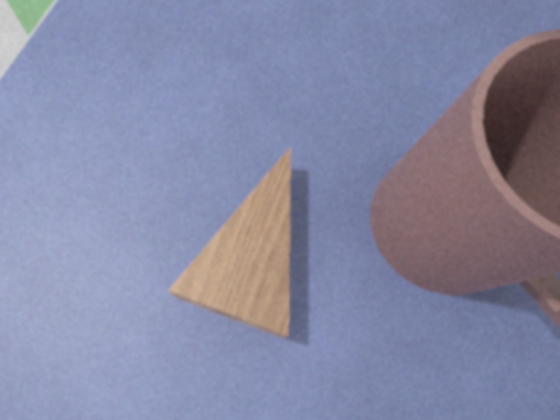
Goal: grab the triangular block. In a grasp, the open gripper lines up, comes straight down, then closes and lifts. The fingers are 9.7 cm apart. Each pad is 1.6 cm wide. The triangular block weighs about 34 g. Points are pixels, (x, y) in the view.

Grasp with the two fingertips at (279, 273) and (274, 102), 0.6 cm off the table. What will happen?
A finger hits the triangular block on the way in.
